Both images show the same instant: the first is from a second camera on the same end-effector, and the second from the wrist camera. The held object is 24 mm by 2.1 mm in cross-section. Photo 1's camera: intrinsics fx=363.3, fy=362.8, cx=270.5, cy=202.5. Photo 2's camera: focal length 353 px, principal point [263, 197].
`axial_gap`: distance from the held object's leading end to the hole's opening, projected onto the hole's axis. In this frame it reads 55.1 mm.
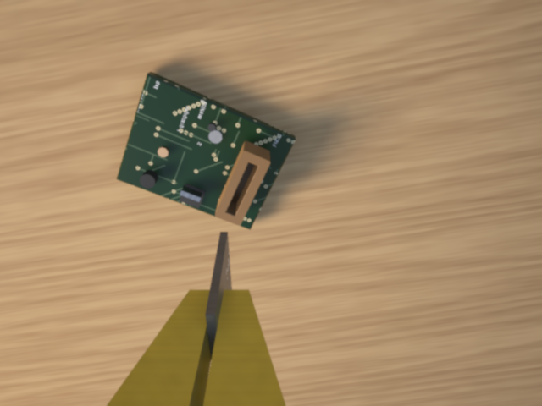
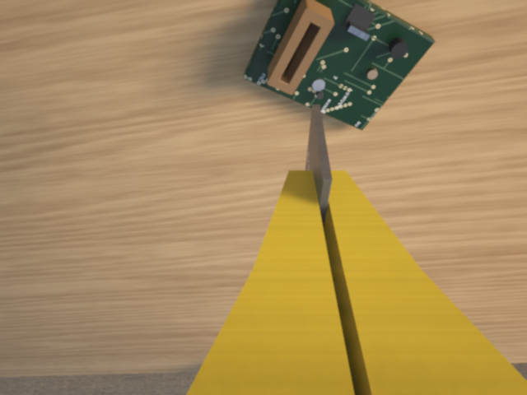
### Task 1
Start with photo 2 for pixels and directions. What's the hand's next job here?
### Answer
Roll the held object 25° clockwise, as seen from its tail end. Shift the held object 1.5 mm to the left and 0.9 mm toward the viewer. Then slide it straight in.
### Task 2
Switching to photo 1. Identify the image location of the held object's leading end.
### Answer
[226, 264]
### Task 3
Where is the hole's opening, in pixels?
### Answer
[241, 190]
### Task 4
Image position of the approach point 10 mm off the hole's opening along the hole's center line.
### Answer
[240, 200]
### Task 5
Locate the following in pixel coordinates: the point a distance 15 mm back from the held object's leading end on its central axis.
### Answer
[221, 300]
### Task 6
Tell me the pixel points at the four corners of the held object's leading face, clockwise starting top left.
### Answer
[220, 231], [227, 231], [232, 294], [225, 294]
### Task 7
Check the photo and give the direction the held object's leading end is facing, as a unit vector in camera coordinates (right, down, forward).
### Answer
[-0.02, -0.48, 0.88]
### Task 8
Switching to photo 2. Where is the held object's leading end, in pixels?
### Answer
[311, 139]
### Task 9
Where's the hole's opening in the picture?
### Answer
[298, 55]
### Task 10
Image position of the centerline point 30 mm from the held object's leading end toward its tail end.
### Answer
[320, 211]
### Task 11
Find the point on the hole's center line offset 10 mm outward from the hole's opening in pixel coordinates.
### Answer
[299, 67]
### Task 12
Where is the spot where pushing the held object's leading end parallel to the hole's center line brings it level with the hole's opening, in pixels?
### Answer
[302, 57]
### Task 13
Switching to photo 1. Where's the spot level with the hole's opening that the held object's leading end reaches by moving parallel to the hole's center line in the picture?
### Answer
[237, 188]
